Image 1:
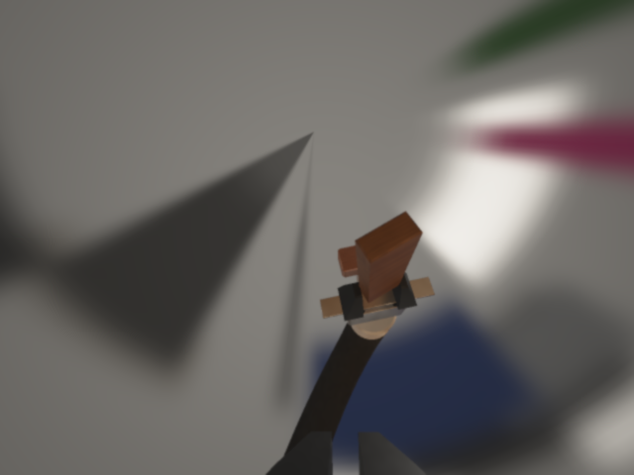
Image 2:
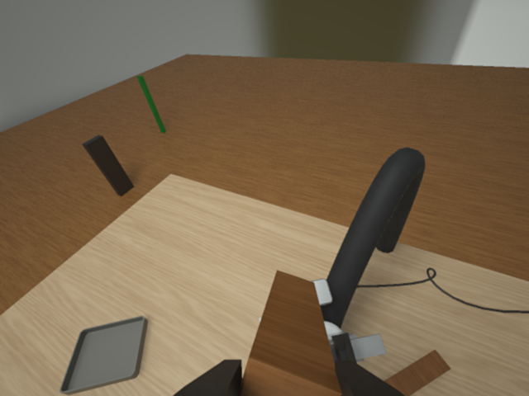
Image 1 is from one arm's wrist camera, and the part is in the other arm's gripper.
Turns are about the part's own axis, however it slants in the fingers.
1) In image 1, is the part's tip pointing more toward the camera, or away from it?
toward

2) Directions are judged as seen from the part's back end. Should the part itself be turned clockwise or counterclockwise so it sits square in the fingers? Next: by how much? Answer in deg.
counterclockwise, 18.2°

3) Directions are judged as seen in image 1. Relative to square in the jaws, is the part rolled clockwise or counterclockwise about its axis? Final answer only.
counterclockwise
